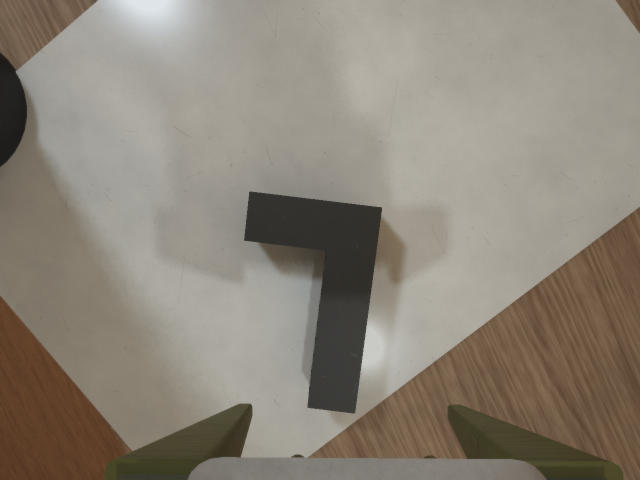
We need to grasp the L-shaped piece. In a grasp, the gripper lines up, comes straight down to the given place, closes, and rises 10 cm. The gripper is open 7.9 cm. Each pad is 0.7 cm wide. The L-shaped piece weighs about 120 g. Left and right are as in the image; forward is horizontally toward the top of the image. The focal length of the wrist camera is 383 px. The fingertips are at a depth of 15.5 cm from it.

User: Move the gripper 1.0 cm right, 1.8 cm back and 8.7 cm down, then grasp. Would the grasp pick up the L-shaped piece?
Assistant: Yes.
